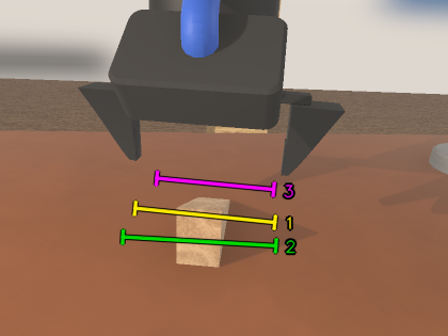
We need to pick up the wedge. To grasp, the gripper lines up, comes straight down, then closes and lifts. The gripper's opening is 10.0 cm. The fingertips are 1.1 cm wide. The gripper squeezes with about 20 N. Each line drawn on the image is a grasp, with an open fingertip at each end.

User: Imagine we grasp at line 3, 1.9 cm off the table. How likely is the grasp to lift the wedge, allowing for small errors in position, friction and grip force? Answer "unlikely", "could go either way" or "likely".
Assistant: unlikely
